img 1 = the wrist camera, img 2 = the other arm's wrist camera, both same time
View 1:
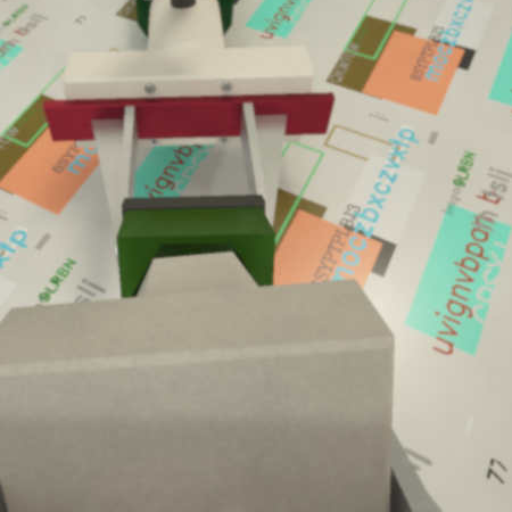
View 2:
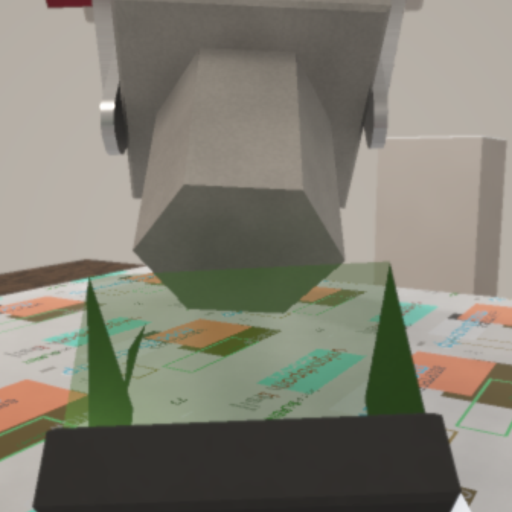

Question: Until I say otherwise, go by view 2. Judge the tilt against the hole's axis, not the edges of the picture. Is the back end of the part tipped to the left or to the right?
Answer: right
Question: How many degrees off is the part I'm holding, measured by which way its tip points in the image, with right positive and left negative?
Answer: -3°
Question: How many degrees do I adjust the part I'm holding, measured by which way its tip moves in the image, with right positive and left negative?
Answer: 3°
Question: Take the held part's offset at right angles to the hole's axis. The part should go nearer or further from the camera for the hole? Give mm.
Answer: Further, 3.8 mm.
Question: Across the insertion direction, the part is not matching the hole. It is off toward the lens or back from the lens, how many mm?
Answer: Toward the lens, 3.8 mm.
